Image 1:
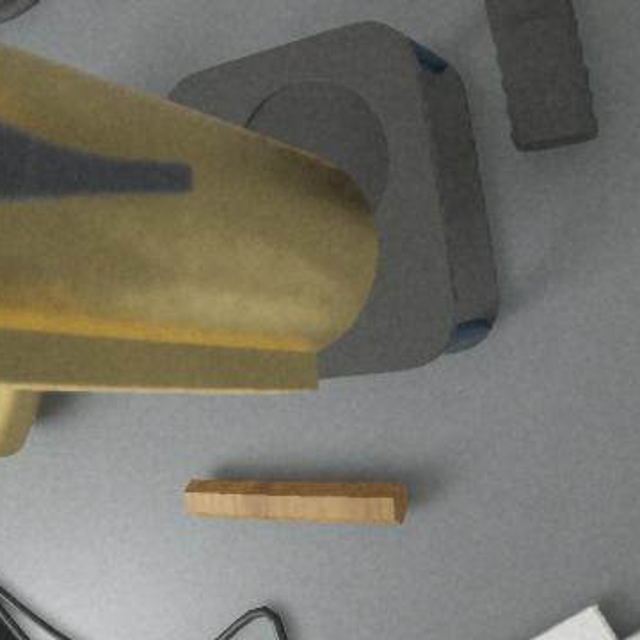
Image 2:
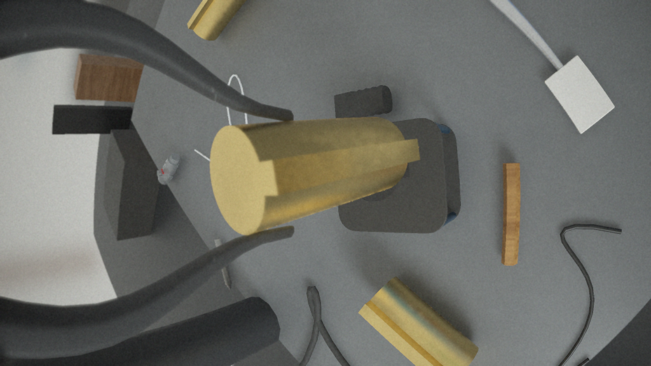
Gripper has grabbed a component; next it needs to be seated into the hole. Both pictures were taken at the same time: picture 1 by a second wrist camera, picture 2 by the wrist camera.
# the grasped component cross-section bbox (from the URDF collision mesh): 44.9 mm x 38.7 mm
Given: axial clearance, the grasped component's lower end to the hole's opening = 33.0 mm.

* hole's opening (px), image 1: (308,165)
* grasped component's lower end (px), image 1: (288,255)
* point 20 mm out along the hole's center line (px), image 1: (265,157)
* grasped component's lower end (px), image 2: (376,153)
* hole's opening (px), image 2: (371,171)
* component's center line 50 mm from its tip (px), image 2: (304,167)
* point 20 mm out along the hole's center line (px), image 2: (355,172)
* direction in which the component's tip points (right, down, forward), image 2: [0.70, -0.18, 0.69]
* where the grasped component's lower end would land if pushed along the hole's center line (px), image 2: (401,154)
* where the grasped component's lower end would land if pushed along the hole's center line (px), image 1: (358,254)
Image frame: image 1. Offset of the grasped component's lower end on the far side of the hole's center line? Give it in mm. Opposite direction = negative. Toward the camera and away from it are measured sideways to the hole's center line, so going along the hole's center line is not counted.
-14.3
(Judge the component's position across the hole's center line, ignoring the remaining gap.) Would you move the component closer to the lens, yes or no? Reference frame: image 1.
No
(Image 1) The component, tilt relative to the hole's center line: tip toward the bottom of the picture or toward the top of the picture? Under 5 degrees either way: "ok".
down
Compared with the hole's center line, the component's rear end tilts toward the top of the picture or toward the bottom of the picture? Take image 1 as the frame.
up
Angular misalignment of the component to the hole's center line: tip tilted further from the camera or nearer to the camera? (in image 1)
nearer
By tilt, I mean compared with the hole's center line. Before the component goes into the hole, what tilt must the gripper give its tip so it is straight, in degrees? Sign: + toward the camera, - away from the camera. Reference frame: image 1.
-8°
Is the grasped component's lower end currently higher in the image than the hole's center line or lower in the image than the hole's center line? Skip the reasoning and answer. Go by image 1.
lower
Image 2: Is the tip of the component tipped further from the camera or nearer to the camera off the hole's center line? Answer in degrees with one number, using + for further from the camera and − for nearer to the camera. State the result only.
-8
